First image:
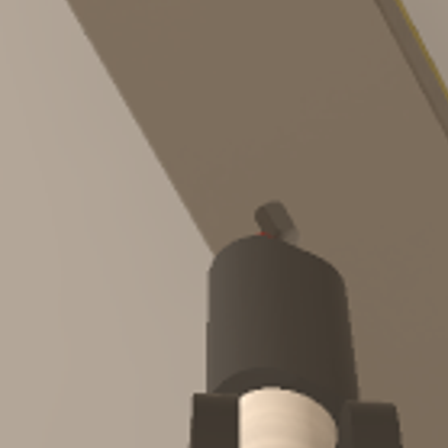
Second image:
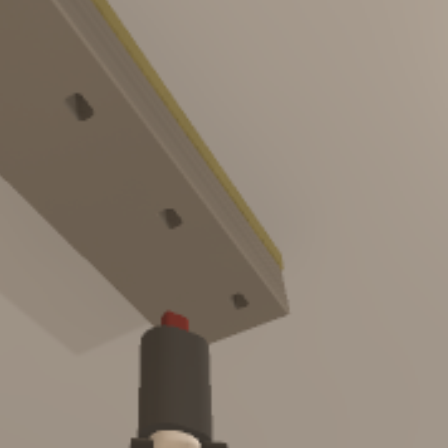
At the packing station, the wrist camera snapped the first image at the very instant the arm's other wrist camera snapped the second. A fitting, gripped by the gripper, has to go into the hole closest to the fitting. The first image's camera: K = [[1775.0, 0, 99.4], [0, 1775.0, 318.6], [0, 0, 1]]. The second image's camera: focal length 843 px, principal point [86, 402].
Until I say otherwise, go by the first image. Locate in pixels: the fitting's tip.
[274, 251]

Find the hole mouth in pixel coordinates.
[277, 227]

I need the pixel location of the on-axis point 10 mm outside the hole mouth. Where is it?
[269, 265]

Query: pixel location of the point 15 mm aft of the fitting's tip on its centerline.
[280, 351]

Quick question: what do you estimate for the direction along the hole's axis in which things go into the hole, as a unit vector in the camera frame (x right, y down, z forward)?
[0.16, -0.37, 0.92]

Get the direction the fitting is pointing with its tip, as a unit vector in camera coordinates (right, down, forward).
[0.06, -0.51, 0.86]

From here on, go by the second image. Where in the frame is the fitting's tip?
[174, 318]

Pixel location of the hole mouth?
[170, 218]

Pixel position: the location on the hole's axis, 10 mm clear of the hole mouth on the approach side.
[176, 266]

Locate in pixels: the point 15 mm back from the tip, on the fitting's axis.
[175, 391]

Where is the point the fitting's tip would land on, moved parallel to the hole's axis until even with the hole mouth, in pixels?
[164, 235]

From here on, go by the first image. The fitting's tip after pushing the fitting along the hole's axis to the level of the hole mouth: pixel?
[288, 185]

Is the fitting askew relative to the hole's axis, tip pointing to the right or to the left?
Left

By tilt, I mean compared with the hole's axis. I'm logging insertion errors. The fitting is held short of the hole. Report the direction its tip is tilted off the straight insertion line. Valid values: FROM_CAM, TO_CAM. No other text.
TO_CAM

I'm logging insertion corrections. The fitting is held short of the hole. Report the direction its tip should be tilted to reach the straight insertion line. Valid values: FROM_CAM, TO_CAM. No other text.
FROM_CAM

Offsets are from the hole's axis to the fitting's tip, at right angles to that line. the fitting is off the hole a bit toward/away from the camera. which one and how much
toward, 4 mm

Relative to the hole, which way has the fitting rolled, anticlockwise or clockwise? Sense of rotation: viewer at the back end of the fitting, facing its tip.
Anticlockwise

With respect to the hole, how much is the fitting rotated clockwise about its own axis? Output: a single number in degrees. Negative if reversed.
-33

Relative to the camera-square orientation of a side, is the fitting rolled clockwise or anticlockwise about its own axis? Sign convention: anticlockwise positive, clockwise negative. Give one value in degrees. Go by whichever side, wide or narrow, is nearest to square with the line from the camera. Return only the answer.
-31

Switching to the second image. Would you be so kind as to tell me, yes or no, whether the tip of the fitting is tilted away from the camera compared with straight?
Yes

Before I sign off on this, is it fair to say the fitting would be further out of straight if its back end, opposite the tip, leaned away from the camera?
No
